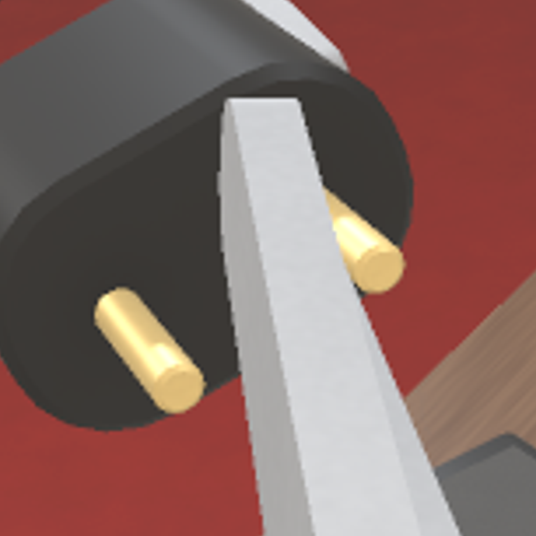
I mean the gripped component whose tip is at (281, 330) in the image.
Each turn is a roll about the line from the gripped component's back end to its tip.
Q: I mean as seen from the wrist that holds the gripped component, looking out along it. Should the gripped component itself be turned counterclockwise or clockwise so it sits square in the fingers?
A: Counterclockwise
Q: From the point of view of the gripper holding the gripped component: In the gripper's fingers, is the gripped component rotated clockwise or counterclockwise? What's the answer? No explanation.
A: Clockwise
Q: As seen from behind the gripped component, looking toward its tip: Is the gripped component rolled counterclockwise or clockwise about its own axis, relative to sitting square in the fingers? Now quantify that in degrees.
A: 15 degrees clockwise
